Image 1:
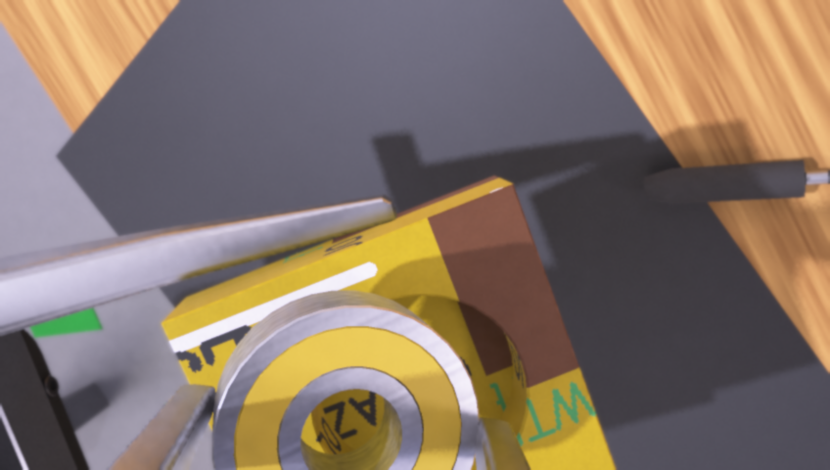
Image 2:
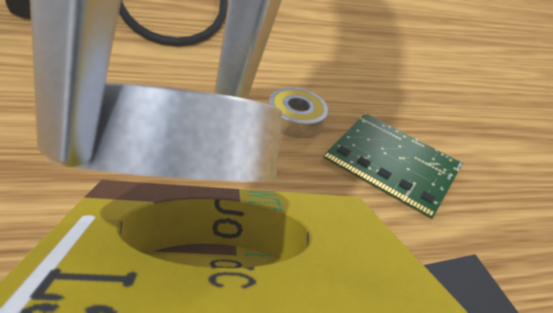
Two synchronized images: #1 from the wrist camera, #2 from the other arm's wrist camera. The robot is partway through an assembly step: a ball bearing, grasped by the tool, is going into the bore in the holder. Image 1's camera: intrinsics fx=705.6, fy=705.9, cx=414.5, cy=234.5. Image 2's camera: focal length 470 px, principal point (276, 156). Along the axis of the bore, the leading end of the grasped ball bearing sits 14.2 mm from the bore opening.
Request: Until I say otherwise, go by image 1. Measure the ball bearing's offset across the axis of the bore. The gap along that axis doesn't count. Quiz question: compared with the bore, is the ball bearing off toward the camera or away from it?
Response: Toward it
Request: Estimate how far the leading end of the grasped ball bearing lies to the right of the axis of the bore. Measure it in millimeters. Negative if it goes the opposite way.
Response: -13.8
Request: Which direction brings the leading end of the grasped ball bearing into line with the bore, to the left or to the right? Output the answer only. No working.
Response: right
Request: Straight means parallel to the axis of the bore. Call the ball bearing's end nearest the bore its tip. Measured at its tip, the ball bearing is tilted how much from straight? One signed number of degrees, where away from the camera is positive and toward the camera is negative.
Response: +3°
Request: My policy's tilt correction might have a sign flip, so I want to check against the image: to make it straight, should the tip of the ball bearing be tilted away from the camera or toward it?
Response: The tip should be tilted toward the camera.
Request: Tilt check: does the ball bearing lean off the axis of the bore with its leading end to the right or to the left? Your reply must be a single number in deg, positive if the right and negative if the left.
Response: -11
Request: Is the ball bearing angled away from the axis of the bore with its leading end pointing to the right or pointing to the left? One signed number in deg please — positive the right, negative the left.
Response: -11
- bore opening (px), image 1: (421, 400)
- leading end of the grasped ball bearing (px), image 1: (339, 409)
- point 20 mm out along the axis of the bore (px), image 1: (431, 452)
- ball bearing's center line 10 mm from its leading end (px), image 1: (349, 433)
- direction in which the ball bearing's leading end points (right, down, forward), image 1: [-0.26, -0.10, 0.96]
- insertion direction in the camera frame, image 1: [-0.07, -0.16, 0.98]
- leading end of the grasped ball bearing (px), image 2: (167, 169)
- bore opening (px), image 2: (217, 225)
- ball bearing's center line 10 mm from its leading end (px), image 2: (172, 112)
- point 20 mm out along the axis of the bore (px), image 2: (224, 130)
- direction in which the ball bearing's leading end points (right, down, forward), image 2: [-0.09, 1.00, 0.01]
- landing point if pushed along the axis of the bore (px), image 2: (162, 244)
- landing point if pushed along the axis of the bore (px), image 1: (341, 377)
